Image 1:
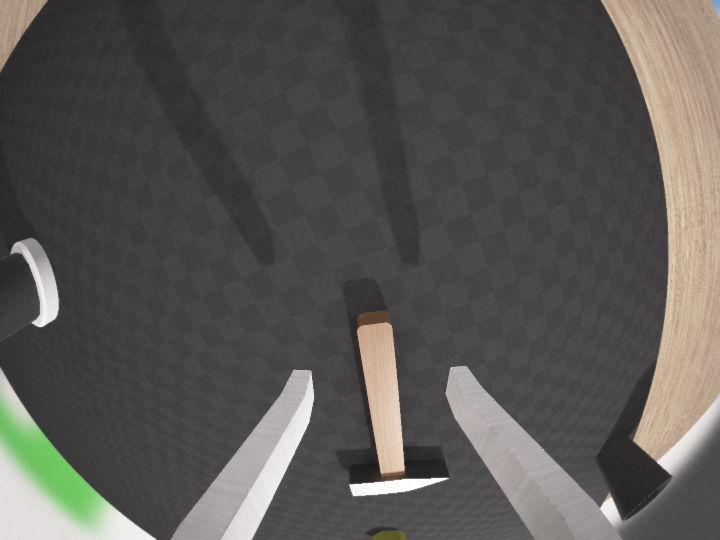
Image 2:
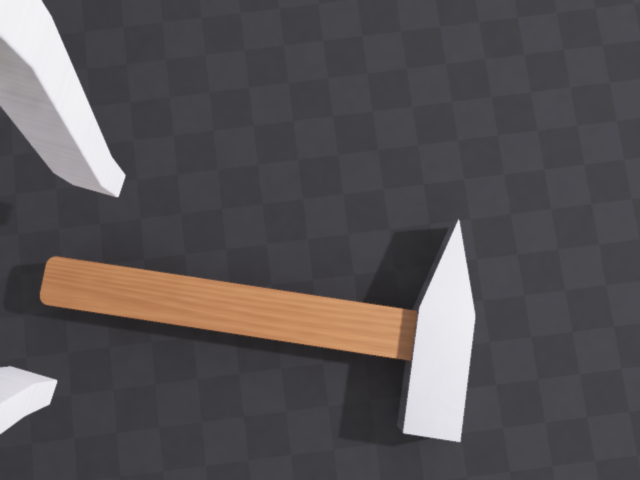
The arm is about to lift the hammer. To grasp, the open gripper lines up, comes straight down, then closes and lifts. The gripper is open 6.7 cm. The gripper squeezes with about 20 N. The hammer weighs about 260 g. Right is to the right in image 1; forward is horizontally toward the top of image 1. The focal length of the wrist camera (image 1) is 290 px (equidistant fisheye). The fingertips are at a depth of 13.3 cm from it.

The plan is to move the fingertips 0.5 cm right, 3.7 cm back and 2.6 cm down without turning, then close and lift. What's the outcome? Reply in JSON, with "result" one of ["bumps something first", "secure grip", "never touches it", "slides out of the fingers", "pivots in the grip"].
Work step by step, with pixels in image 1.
Open fingertips: (331, 404) and (436, 400)
Their height above the table: 1.9 cm
Way in: clear.
Between the pads: nothing. They close 0.2 cm short of it.
Answer: {"result": "never touches it"}

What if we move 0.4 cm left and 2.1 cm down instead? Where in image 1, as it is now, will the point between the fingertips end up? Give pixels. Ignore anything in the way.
(371, 361)

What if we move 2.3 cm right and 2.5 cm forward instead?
(433, 339)

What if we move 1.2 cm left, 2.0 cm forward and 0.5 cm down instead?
(356, 345)

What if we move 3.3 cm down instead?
(377, 349)

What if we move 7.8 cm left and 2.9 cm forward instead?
(217, 328)

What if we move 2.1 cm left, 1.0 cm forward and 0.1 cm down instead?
(336, 368)

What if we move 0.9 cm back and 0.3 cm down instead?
(380, 393)
